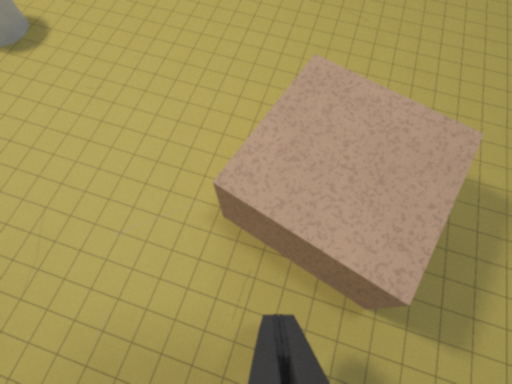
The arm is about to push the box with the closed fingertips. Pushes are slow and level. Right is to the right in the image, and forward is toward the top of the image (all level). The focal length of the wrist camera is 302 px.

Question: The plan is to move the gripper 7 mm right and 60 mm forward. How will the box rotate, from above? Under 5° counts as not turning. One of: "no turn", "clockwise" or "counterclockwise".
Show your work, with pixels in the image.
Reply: The push goes from [277, 327] to [287, 196].
In the image, it goes mostly up.
The center of mass is at [340, 179]. Projected to the push's height, it's at [347, 166].
The push's line passes left of the center of mass.
Pushing up, left of the center of mass, turns it clockwise.
Answer: clockwise

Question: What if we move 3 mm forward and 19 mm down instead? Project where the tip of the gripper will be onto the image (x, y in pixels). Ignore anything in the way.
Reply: [274, 320]
